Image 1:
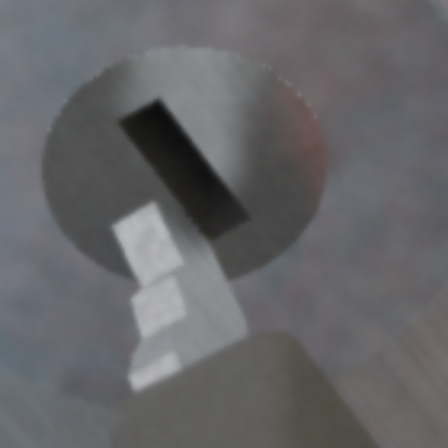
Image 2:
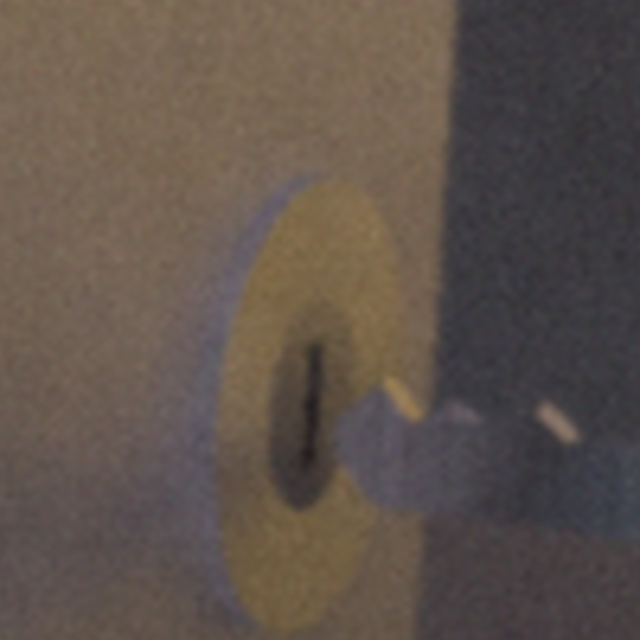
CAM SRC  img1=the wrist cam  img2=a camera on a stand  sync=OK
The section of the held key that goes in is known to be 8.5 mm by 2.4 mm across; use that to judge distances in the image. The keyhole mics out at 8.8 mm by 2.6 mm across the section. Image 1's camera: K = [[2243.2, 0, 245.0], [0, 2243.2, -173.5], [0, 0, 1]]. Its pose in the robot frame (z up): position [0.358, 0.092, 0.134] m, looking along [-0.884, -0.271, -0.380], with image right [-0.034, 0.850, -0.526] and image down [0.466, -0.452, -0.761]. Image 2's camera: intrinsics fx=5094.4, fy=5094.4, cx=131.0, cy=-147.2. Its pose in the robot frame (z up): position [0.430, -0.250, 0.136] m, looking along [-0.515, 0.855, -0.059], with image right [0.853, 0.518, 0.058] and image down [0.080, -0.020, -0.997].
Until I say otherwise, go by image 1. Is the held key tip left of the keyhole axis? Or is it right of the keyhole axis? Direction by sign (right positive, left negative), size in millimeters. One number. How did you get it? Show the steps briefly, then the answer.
Leading end at (176, 239), keyhole at (184, 170)
Gap along the axis ≈ 3.0 mm
Pushed straight in, it lands at (175, 204)
Its miss has a component of 10.5 px left
Scale that way ≈ 19.62 px/mm
Offset = 10.5 / 19.62 = 0.5 mm
Answer: -0.5
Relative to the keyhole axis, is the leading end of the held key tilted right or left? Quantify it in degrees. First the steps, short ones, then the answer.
Leading end at (176, 239)
10 mm back along its center line: (188, 362)
If it were straight, that would be at (179, 367)
The difference has a component of 9.4 px right
At about 21.79 px/mm, that's 9.4 / 21.79 = 0.4 mm
Its back end leans asin(0.4 / 10) = 2° that way, so its leading end points left
Answer: Left, 2 degrees
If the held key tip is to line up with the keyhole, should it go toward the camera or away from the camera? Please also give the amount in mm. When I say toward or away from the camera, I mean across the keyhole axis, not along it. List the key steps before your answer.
Image 1: leading end at (176, 239), keyhole at (184, 170)
Image 2: leading end at (342, 435), keyhole at (312, 405)
Let g be the gap along the axis, d the offset away from image 1's camera, and s the offset to the right in image 1
s ≈ -0.5 mm
In image 1 it looks 3.4 mm out along the axis: 0.56 g + 0.83 d = 3.4
In image 2 it looks 2.3 mm out along the axis: 0.92 g - 0.14 d + 0.37 s = 2.3
Solving: g = 3.0 mm, d = 2.1 mm
Answer: Toward, 2.1 mm
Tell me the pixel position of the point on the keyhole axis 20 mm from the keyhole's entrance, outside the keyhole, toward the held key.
(193, 433)
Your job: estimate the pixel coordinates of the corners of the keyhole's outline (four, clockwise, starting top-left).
(115, 120), (159, 96), (252, 218), (209, 242)
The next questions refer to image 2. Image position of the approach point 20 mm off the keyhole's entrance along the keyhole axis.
(587, 442)
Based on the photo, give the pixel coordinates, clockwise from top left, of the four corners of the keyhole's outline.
(308, 342), (323, 338), (316, 466), (300, 471)
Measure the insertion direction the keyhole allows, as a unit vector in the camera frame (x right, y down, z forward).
[-0.90, -0.08, 0.44]
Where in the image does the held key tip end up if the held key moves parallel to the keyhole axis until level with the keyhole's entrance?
(301, 429)
